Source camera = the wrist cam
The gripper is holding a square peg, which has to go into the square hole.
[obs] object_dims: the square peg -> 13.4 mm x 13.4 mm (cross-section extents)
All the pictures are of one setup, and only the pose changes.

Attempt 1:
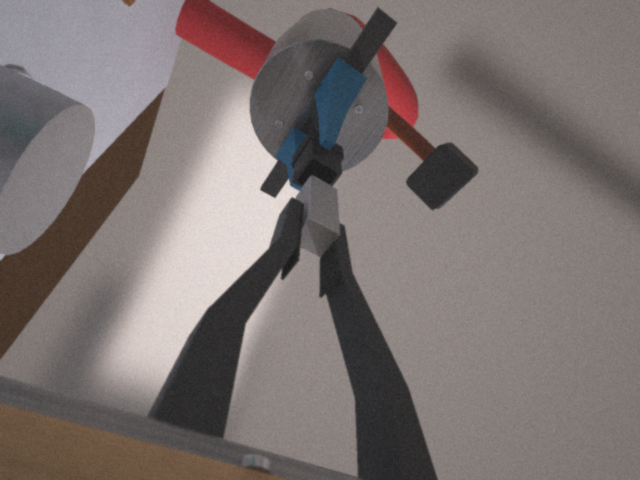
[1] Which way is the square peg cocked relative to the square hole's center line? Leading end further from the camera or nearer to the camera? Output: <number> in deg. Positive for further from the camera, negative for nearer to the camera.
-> 0
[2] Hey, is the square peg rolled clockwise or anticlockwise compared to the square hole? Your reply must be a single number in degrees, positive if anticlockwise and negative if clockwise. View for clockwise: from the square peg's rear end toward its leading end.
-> 0

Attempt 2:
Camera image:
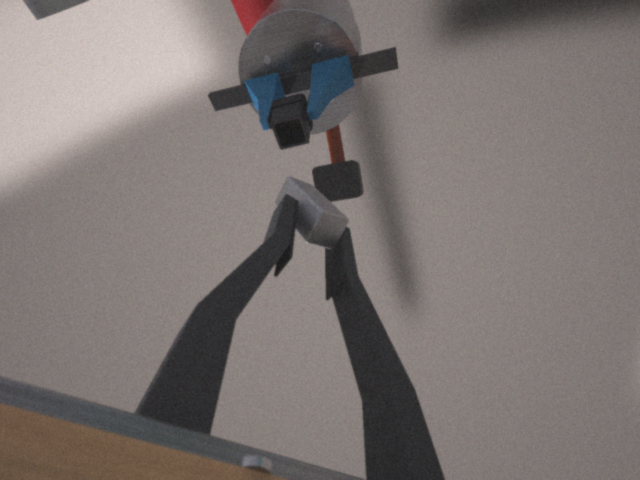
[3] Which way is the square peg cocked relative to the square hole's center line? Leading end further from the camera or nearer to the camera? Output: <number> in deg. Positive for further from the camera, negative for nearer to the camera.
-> +12

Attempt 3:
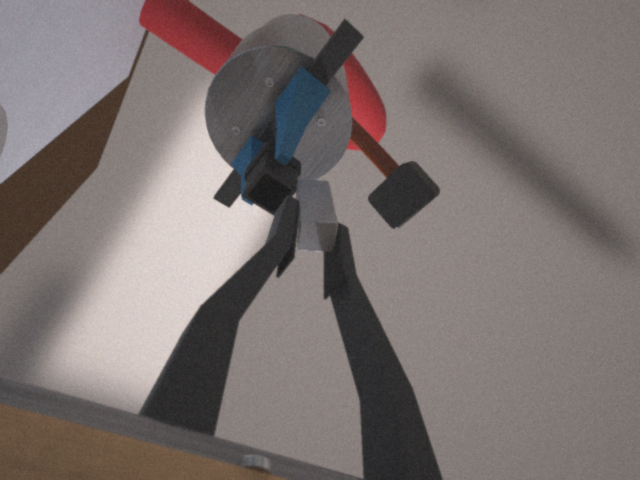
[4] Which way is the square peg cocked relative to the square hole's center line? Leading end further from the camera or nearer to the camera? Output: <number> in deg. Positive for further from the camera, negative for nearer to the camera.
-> +1
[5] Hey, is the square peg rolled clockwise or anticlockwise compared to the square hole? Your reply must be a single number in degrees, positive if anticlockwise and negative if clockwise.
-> +32

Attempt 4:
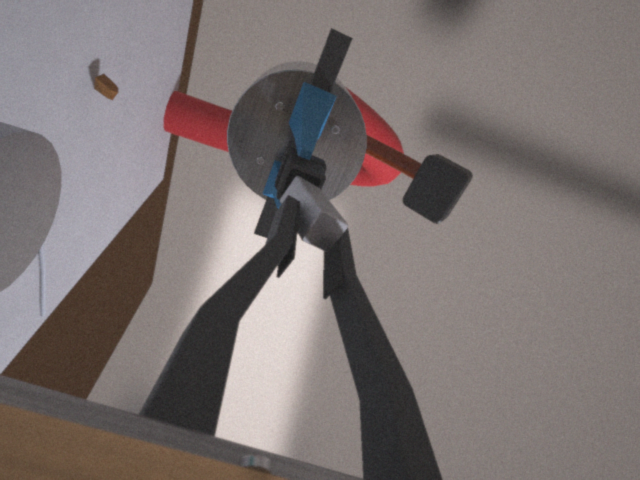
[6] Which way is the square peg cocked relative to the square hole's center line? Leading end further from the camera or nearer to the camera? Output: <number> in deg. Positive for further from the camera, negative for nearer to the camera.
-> -8
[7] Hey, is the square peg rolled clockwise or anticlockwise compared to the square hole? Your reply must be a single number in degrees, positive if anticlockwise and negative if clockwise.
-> -14

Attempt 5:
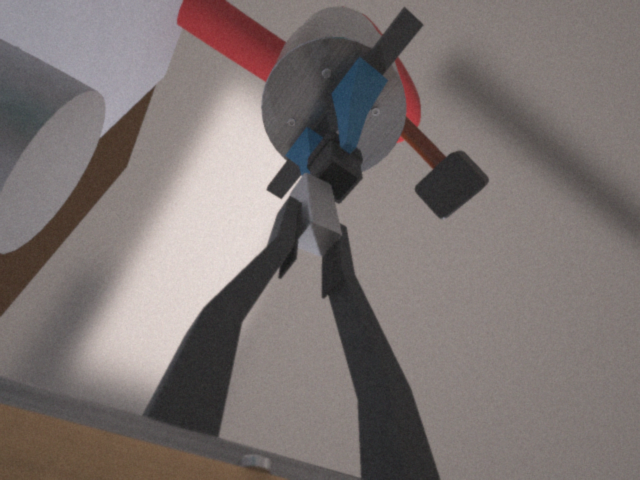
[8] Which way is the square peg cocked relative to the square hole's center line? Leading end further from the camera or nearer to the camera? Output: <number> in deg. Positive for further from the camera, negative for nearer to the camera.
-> -5
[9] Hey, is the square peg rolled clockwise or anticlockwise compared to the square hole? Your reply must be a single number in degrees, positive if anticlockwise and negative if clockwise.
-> +3
